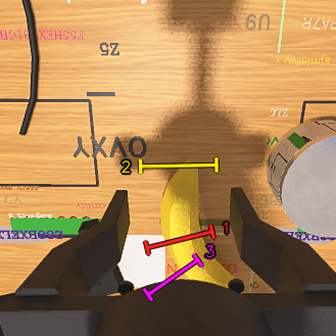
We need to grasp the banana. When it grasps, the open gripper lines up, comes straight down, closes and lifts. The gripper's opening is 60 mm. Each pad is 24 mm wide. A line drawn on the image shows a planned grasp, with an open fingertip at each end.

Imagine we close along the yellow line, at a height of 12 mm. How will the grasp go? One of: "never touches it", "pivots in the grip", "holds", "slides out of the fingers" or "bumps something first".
slides out of the fingers
